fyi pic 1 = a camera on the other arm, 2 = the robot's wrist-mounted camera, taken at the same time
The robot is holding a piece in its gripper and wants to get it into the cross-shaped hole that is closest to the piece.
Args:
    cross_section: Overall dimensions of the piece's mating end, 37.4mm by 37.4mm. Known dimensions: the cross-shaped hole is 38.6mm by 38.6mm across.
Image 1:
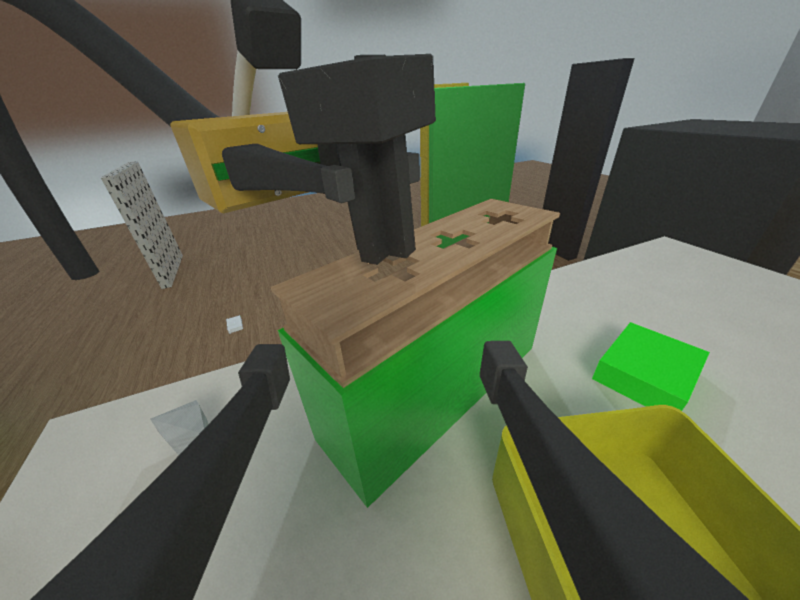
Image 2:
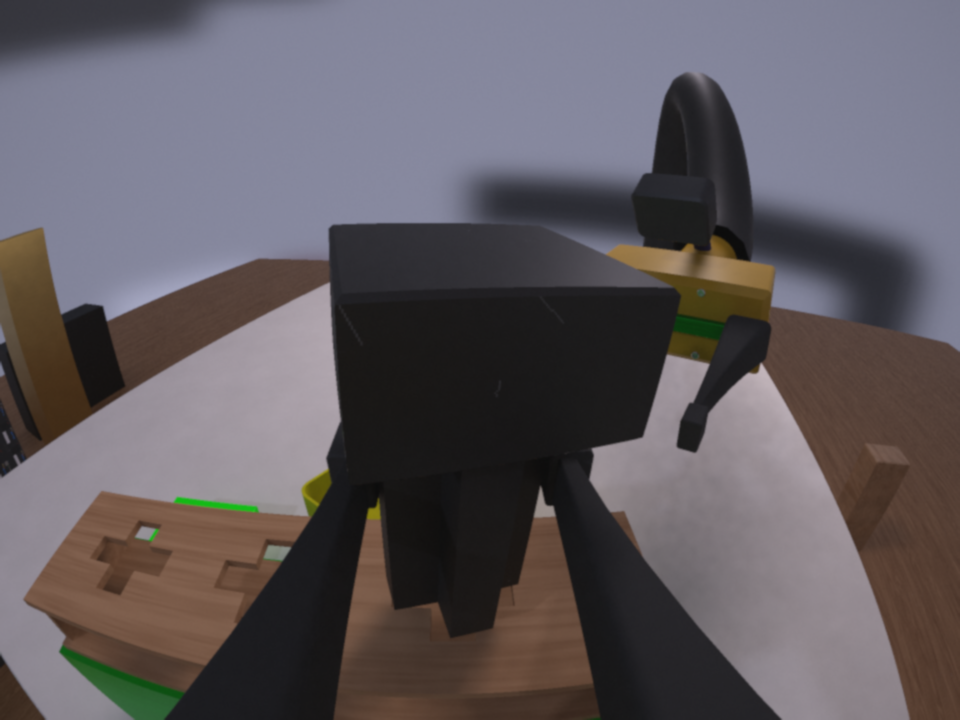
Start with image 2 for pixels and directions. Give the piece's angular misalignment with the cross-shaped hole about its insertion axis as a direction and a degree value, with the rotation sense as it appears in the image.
anticlockwise 16 deg

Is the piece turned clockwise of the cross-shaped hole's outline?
No.

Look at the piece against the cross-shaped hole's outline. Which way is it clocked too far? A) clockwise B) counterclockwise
B

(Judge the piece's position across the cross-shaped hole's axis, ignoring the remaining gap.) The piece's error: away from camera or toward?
Toward the camera.

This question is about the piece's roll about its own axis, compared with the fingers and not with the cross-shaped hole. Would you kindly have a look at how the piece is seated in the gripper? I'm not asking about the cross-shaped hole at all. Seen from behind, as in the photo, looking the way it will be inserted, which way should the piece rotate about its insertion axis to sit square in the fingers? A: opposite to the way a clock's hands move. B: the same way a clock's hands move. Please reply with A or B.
B

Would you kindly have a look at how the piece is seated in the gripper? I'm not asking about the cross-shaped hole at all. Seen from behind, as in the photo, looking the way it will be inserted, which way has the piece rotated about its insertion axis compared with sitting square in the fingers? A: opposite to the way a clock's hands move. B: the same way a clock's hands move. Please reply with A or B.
A

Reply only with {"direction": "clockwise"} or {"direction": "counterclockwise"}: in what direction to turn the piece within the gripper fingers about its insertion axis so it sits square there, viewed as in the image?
{"direction": "clockwise"}

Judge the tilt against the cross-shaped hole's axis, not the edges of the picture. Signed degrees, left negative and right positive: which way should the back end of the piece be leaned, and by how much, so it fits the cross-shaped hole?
-4°

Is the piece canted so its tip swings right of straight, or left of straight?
Left

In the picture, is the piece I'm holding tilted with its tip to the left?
Yes
